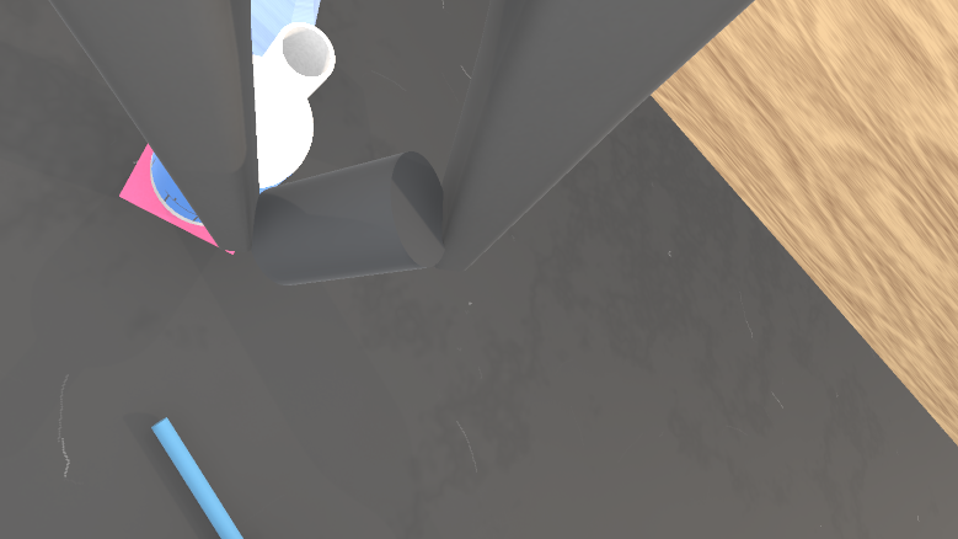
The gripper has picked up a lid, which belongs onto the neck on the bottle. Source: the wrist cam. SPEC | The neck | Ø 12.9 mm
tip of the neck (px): (306, 51)
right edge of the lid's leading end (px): (313, 244)
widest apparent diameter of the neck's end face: 67 px
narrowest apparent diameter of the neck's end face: 53 px
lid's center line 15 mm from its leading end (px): (352, 222)
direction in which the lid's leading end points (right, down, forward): [-0.80, 0.12, 0.59]
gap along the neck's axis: 8.1 mm
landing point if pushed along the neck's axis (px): (266, 244)
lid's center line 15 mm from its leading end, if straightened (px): (317, 217)

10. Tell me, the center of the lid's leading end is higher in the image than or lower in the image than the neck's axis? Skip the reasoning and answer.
lower

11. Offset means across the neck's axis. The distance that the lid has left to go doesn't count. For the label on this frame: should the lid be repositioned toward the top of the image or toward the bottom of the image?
Top

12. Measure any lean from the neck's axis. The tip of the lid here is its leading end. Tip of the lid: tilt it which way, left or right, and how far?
27° to the right

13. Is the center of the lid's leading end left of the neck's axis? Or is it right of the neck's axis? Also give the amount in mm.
7.8 mm left

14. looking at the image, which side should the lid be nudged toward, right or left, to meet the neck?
right
